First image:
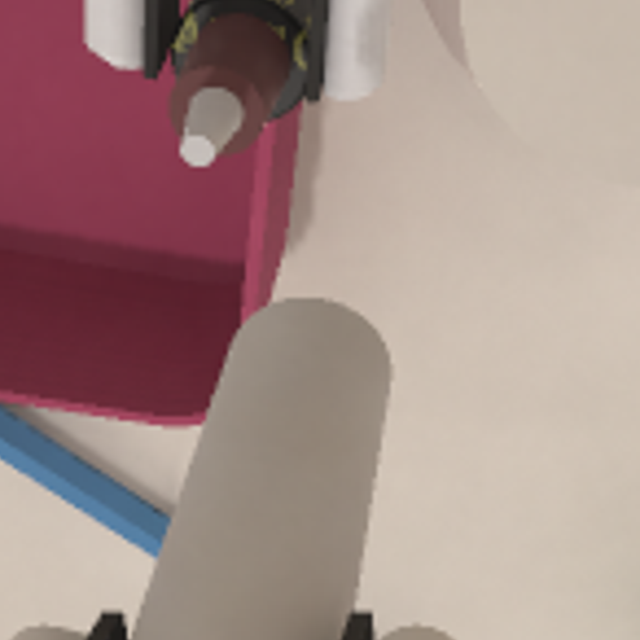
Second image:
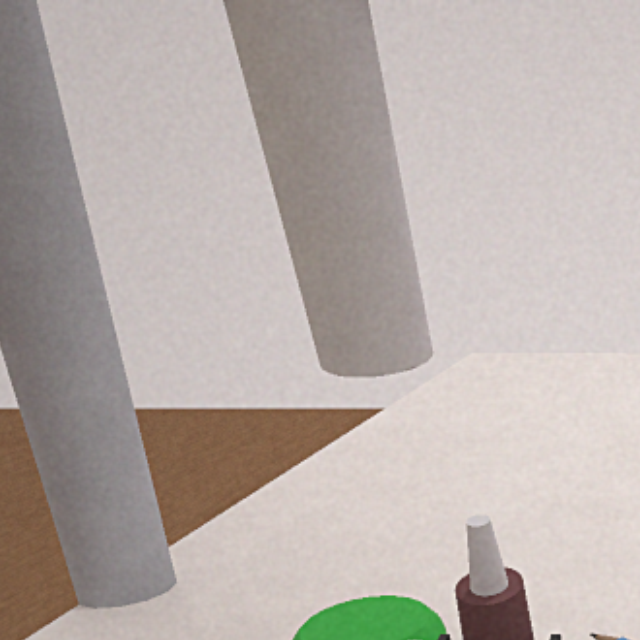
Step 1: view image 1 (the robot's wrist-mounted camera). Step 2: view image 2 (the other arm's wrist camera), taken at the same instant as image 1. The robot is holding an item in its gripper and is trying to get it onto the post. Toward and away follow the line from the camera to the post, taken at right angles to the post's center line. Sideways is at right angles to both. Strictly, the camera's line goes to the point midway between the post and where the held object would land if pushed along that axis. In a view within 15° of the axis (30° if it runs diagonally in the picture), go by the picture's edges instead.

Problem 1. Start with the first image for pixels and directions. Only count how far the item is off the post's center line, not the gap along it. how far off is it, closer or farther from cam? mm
farther, 8 mm
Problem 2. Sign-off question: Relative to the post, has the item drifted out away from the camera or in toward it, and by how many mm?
Out away from the camera, 8 mm
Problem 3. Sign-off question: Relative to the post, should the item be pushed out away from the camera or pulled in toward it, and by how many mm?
In toward the camera, 8 mm
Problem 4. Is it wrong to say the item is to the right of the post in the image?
No
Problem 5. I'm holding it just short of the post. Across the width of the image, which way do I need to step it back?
To the left.
